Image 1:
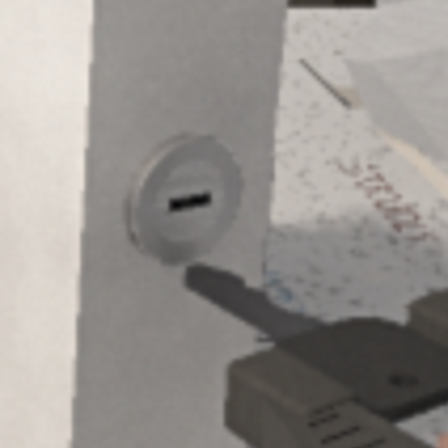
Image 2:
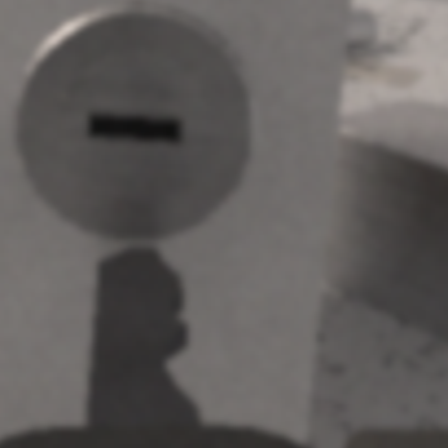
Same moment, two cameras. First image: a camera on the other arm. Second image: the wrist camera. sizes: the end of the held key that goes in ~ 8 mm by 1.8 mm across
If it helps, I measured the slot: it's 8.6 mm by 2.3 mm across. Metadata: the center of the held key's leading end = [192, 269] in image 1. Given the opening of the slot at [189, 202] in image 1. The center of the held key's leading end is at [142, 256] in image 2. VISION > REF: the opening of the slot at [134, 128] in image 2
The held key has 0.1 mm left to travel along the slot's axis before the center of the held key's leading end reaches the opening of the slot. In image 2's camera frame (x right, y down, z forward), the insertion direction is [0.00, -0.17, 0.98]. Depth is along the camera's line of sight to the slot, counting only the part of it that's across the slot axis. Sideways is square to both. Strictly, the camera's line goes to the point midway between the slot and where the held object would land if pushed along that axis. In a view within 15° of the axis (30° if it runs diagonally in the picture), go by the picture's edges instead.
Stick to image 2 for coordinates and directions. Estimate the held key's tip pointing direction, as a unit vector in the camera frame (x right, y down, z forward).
[0.00, -0.17, 0.98]
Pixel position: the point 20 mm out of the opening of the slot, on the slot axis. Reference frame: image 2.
[134, 214]
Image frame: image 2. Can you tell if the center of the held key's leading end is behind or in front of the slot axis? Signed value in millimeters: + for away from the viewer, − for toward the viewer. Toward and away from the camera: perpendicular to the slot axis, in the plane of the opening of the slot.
12
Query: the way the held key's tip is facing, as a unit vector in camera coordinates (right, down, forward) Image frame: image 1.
[-0.49, -0.32, 0.81]
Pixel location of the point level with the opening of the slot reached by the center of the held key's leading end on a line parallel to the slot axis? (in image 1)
[192, 268]
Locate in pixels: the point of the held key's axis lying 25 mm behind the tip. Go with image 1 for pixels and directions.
[292, 326]
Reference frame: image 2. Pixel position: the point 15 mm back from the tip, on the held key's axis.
[143, 336]
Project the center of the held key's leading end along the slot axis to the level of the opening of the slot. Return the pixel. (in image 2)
[142, 255]
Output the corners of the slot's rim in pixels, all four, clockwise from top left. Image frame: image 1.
[168, 199], [211, 191], [210, 205], [167, 213]
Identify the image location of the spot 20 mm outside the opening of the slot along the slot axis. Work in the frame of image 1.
[269, 243]
